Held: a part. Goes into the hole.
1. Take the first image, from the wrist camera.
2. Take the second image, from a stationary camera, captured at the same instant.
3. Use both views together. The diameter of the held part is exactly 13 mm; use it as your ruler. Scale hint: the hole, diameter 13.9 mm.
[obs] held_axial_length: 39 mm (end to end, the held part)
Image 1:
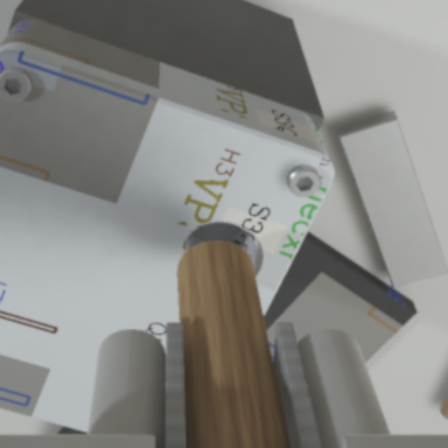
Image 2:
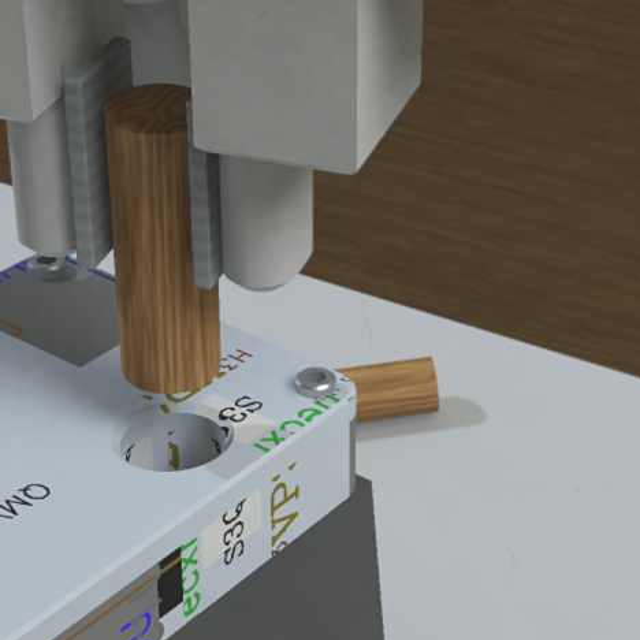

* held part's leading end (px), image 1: [215, 271]
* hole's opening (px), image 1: [219, 257]
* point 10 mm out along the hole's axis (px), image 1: [223, 295]
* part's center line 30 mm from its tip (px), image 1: [235, 435]
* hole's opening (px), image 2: [172, 435]
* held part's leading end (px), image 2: [171, 364]
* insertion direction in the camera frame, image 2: [-0.09, 0.87, 0.49]
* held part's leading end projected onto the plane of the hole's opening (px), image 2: [174, 417]
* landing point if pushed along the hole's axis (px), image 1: [212, 240]

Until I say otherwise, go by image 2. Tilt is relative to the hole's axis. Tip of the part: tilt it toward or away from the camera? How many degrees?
Toward, 3.2°

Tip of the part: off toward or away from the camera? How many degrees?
Away, 3.2°

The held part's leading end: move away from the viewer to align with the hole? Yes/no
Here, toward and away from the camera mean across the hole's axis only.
no

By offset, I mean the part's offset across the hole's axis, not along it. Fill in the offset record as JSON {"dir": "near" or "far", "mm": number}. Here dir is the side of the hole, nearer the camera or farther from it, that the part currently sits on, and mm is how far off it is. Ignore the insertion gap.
{"dir": "far", "mm": 4.1}
